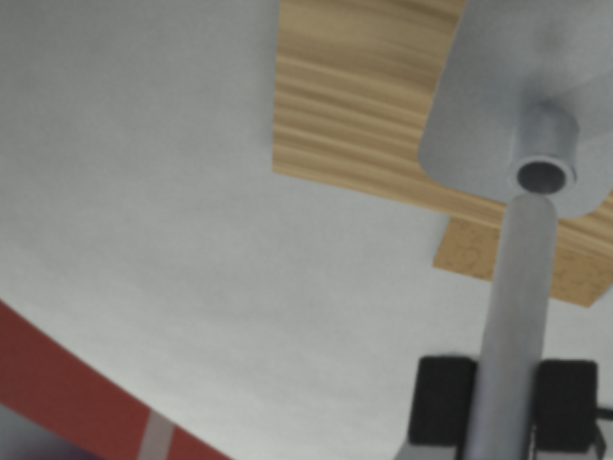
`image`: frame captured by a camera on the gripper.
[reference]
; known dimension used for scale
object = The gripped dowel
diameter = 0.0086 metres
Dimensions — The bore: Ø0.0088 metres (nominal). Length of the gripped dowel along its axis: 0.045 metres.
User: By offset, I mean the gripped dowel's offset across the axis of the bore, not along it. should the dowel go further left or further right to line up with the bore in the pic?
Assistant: further right
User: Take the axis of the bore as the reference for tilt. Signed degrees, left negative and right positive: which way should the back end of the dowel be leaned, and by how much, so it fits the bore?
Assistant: +2°
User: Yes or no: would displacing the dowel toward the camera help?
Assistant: No
